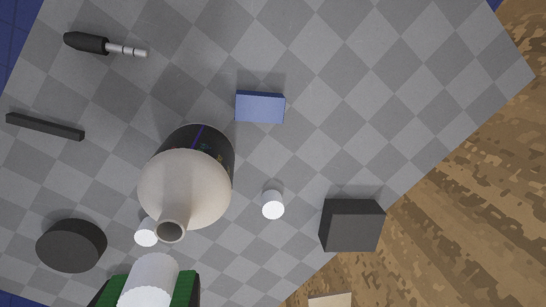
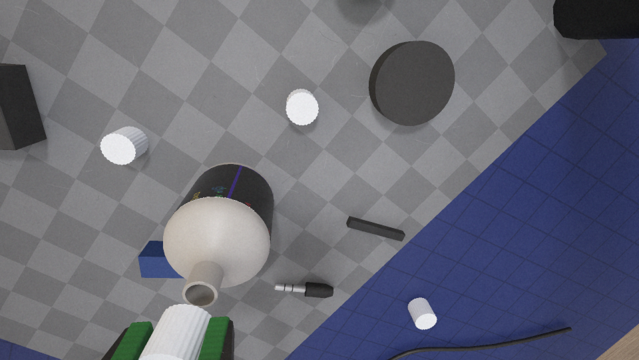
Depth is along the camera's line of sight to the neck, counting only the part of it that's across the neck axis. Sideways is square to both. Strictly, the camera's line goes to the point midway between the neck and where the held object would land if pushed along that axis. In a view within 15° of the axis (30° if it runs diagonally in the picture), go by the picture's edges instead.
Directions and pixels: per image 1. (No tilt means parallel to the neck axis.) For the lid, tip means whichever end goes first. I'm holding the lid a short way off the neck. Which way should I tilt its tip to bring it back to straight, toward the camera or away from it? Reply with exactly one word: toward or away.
toward

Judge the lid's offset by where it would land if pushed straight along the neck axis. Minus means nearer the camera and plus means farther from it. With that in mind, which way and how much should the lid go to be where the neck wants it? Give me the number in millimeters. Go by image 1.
-6.5 mm

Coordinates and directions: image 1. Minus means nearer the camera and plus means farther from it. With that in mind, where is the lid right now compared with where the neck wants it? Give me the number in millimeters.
+6.5 mm

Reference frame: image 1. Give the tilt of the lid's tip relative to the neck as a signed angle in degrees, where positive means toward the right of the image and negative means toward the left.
-4°
